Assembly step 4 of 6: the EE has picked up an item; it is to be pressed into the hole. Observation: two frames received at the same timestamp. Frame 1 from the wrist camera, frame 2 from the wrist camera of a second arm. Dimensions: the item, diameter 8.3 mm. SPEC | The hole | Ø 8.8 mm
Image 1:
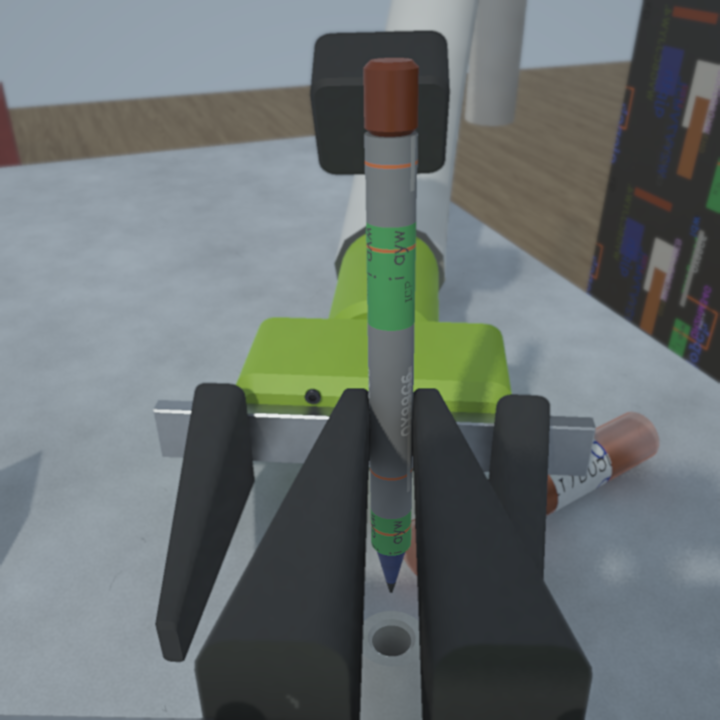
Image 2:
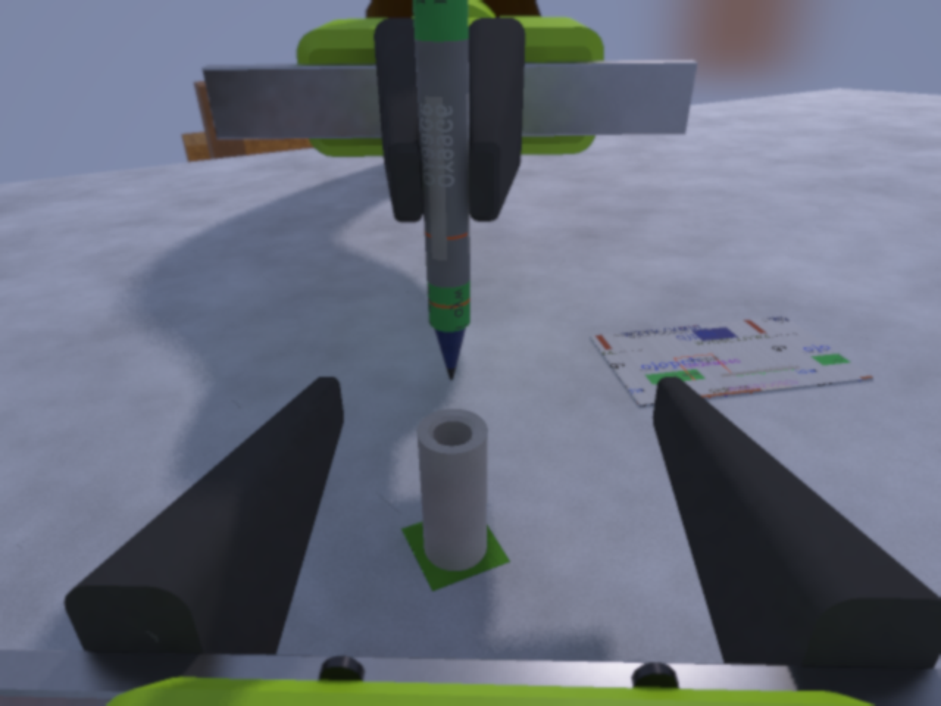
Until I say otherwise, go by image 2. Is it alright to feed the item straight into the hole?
Yes. It's lined up and straight, so push it straight in.
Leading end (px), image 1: (391, 591)
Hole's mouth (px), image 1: (391, 637)
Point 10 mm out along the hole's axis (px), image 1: (391, 604)
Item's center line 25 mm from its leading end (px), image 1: (391, 497)
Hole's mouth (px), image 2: (452, 430)
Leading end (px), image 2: (451, 379)
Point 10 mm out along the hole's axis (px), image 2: (451, 393)
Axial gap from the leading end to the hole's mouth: 14 mm
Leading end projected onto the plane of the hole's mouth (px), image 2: (452, 430)
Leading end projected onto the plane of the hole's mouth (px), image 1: (391, 637)
